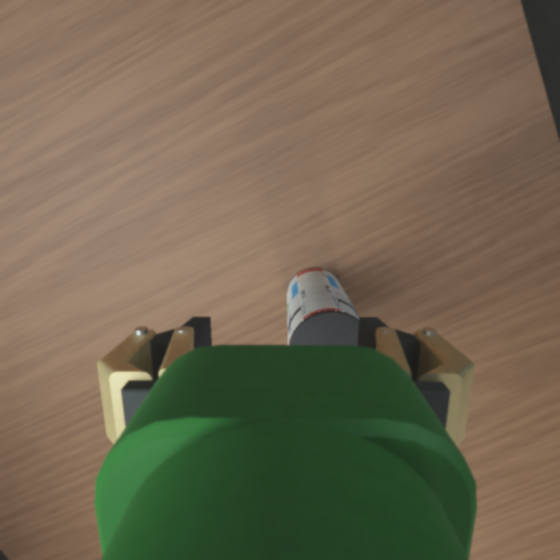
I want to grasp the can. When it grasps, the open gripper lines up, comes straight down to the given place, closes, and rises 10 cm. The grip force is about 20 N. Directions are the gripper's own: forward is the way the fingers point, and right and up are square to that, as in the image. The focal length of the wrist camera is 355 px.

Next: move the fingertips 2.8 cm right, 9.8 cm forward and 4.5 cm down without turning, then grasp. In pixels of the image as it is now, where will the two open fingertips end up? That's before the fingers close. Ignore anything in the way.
(280, 345) and (366, 345)

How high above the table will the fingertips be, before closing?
9.9 cm

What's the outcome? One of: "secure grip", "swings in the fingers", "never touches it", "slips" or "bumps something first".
secure grip

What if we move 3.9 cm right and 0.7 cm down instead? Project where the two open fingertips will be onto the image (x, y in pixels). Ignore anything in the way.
(303, 357) and (448, 357)

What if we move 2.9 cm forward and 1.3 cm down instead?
(224, 342) and (344, 342)
